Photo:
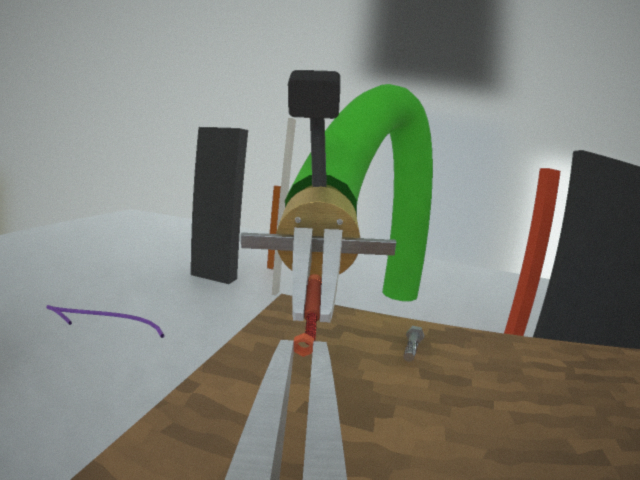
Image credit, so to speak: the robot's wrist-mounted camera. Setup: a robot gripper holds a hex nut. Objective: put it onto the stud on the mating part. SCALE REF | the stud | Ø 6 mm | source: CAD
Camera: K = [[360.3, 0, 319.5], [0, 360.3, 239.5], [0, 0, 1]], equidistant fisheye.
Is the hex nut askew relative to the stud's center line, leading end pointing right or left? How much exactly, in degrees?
4° right

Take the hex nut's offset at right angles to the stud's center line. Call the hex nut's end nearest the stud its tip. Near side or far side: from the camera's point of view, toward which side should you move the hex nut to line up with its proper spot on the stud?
Far side

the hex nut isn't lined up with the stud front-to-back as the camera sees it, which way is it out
forward, toward the camera

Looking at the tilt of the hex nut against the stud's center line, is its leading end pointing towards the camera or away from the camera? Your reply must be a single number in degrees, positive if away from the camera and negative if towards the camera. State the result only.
7

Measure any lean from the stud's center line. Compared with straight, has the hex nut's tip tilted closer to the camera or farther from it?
Farther from the camera.
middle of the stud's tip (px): [309, 341]
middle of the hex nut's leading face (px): [304, 342]
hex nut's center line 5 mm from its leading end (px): [303, 347]
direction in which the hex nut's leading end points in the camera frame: [0.08, -0.27, 0.96]
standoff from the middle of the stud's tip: 9 mm
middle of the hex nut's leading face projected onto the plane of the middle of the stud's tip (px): [305, 330]
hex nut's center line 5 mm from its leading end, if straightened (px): [303, 348]
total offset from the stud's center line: 7 mm
